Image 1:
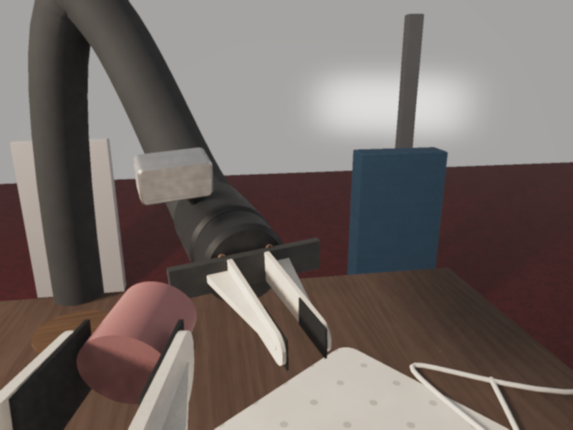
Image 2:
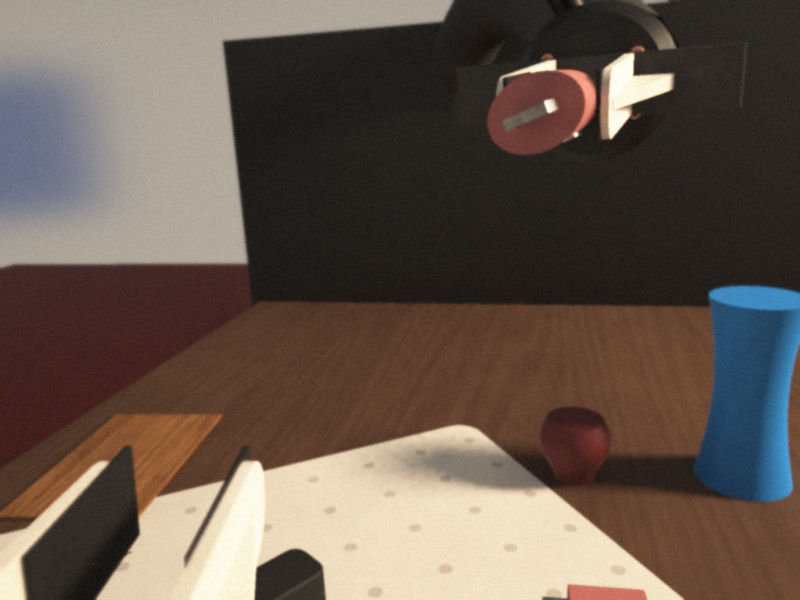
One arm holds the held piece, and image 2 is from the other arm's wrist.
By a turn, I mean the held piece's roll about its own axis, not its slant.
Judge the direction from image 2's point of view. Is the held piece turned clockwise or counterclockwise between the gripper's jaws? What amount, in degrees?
counterclockwise, 21°
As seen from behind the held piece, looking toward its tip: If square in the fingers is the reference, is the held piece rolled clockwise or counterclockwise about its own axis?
clockwise
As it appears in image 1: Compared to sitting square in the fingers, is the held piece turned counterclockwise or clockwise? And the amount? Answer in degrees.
clockwise, 21°
